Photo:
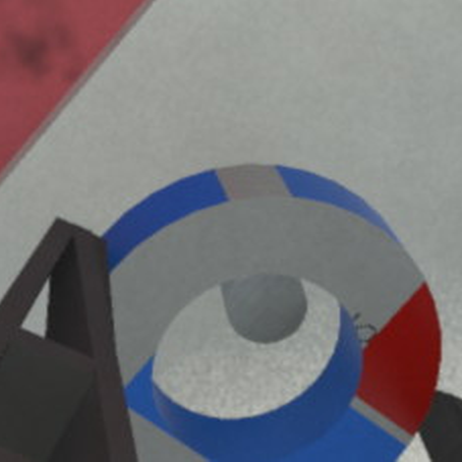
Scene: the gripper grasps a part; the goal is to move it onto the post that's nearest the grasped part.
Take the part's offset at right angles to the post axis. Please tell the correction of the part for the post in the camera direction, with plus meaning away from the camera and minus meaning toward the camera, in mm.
+2 mm
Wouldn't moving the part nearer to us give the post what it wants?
No
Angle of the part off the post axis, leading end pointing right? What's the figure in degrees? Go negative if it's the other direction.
-5.4
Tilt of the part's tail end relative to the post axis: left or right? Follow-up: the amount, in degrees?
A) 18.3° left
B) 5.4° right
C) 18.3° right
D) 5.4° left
B
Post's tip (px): (266, 307)
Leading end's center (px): (240, 328)
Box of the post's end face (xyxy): [226, 271, 307, 343]
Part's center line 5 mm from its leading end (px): (253, 360)
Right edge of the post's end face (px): (306, 298)
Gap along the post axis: 5 mm
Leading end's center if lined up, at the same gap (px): (275, 338)
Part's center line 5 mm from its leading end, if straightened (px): (248, 360)
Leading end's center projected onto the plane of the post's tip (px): (233, 298)
